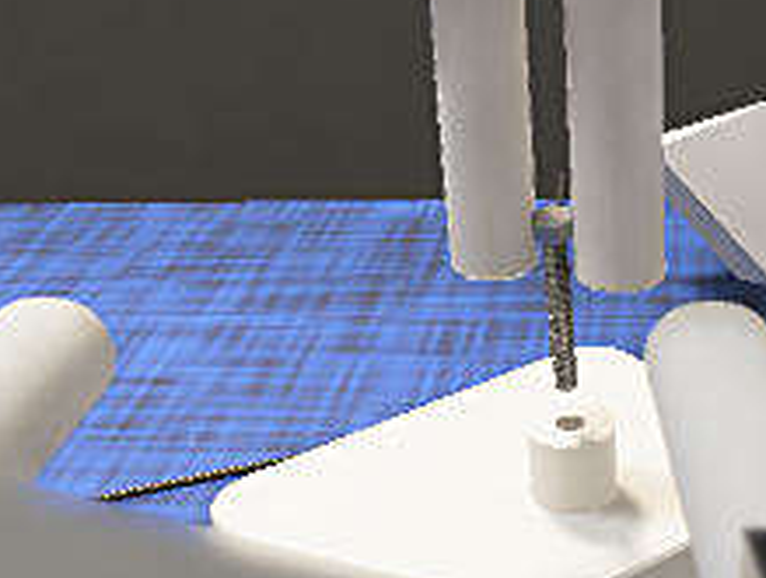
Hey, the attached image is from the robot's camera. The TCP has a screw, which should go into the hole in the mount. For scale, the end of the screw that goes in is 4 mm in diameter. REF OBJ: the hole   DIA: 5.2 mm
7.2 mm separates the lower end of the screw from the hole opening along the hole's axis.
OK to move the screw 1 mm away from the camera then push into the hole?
No. Swing the screw's upper end 5° away from the camera, pivoting on its bottom. Then make that move, and push it straight in.
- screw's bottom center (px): [566, 385]
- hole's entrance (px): [570, 422]
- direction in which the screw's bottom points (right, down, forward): [0.08, 0.88, 0.47]
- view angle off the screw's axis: 55°
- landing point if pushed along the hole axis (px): [568, 425]
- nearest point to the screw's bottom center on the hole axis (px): [568, 383]
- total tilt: 5°
